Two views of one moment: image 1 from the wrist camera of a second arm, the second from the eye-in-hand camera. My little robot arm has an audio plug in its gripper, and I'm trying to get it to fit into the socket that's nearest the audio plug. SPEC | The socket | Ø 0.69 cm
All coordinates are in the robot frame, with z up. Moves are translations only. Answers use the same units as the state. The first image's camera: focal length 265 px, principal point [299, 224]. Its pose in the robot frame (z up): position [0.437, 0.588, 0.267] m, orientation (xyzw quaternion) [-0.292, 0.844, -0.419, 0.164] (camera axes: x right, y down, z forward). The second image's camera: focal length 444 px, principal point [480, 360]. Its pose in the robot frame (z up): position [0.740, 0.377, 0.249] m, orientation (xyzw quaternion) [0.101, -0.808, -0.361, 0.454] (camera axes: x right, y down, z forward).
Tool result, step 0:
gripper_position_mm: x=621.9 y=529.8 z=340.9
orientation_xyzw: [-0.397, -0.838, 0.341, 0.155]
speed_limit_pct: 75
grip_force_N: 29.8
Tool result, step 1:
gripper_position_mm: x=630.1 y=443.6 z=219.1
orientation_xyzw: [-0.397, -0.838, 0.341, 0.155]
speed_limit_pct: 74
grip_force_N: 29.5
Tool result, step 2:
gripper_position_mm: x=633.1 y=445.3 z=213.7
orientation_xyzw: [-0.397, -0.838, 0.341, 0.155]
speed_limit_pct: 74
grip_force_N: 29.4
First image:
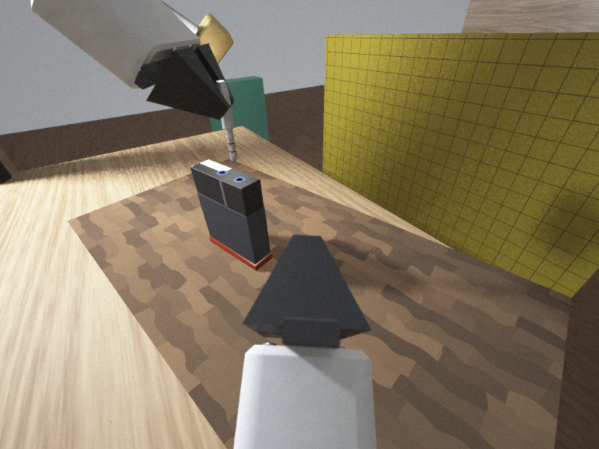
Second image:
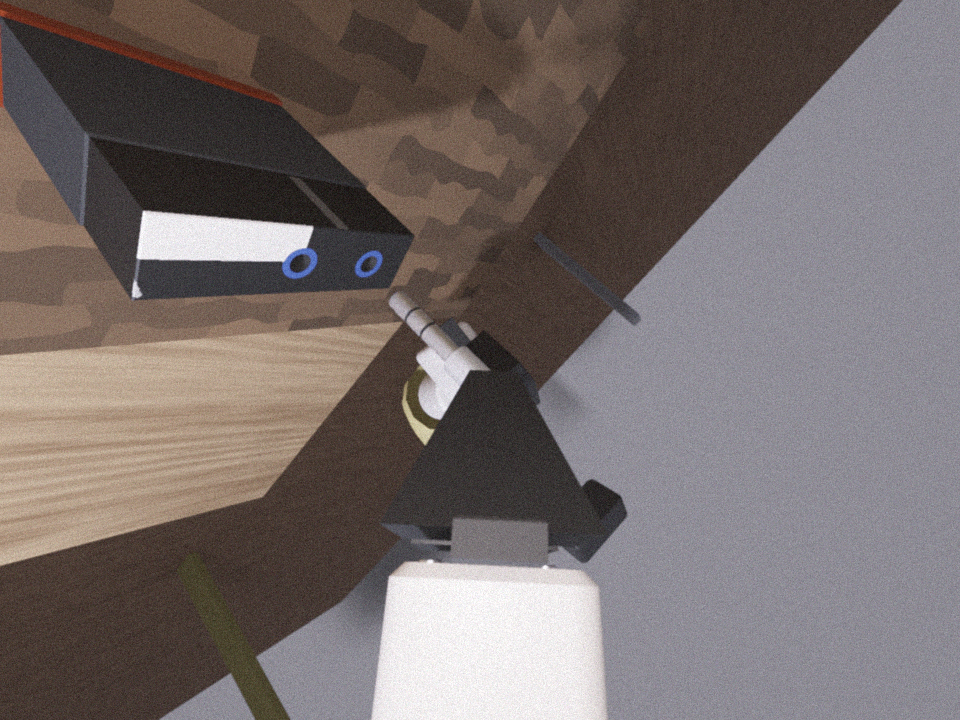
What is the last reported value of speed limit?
74%

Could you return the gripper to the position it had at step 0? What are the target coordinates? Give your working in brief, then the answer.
Now at x=633.1 y=445.3 z=213.7
Move by x=-11.2 y=84.5 z=127.2
x: 633.1 - 11.2 = 621.9
y: 445.3 + 84.5 = 529.8
z: 213.7 + 127.2 = 340.9
So: x=621.9 y=529.8 z=340.9
